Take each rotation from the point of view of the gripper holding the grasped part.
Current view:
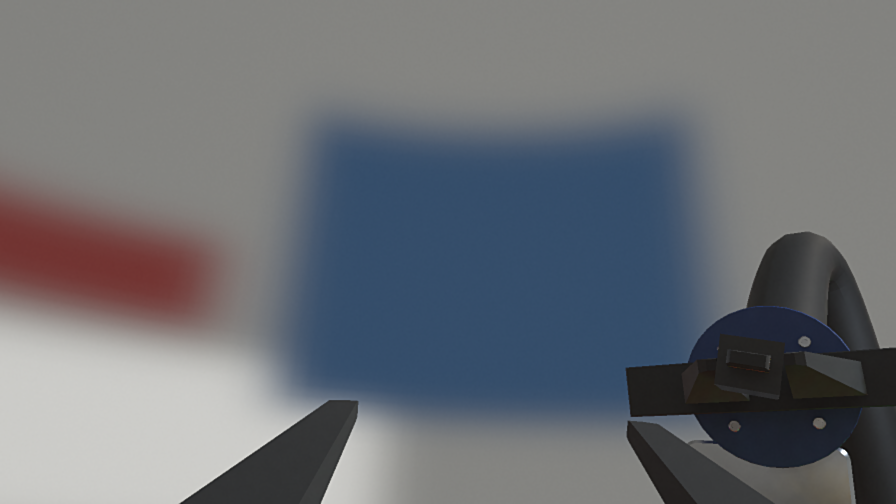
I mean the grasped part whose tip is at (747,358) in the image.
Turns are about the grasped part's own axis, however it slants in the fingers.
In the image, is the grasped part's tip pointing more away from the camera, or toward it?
Toward

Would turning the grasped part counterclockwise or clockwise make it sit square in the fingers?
Clockwise
